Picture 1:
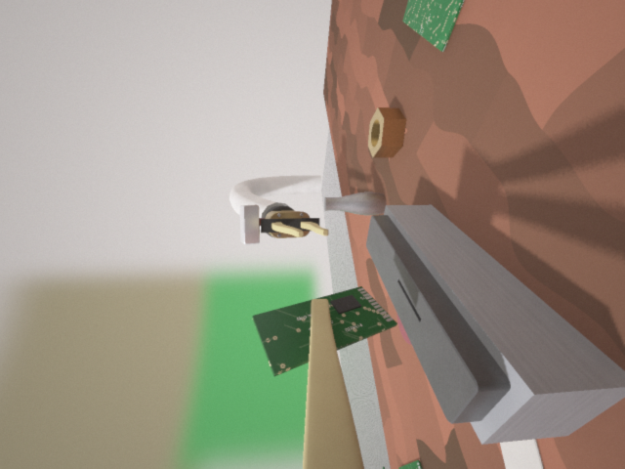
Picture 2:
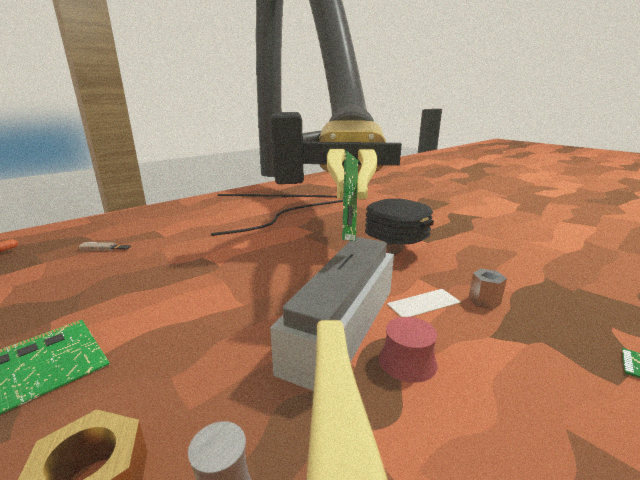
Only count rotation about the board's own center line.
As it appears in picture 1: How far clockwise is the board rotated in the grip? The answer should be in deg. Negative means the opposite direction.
19

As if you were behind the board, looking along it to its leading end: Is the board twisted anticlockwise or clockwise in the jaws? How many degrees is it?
clockwise, 19°

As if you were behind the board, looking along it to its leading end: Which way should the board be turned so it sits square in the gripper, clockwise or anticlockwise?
anticlockwise
